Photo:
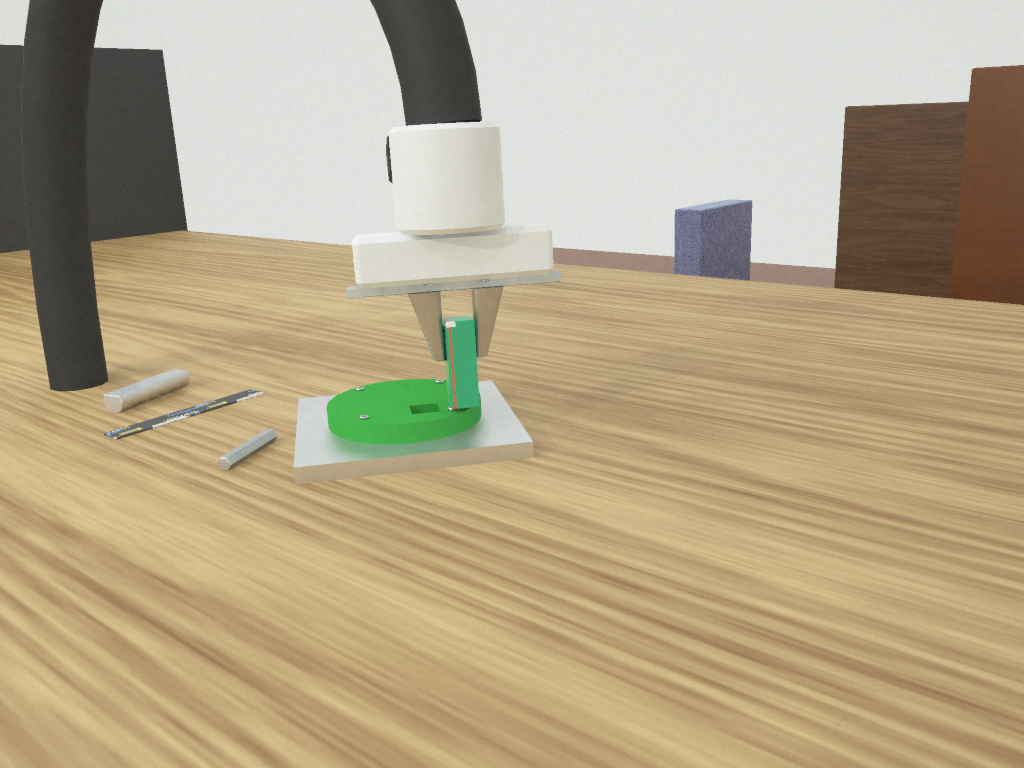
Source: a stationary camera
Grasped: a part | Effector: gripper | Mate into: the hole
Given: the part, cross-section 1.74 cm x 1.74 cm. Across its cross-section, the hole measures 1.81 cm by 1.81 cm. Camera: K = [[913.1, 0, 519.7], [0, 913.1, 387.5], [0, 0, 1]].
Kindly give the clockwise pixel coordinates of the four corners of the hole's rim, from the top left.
(409, 405), (437, 403), (441, 411), (411, 414)

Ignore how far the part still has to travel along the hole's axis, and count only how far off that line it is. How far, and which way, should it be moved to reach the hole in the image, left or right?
24.5 mm left

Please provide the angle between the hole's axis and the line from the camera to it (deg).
73

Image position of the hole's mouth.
(425, 408)

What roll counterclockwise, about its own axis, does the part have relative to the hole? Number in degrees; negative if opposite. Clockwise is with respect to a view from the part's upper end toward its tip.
-1

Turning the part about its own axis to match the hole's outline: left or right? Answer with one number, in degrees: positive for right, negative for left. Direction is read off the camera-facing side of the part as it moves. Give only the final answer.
1

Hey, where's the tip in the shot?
(464, 404)

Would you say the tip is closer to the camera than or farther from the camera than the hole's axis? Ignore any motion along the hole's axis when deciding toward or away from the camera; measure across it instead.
closer

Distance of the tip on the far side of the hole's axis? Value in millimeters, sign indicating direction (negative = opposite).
-4.7

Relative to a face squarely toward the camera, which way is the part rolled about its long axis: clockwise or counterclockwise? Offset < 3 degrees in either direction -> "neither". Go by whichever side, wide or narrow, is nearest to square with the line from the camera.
counterclockwise

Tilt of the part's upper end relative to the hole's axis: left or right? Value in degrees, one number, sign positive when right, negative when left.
-1

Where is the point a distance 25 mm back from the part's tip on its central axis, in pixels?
(461, 365)

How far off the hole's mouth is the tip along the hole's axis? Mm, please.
2.3 mm

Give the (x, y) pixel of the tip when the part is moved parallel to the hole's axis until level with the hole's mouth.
(464, 408)

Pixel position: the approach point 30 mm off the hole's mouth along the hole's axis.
(421, 362)
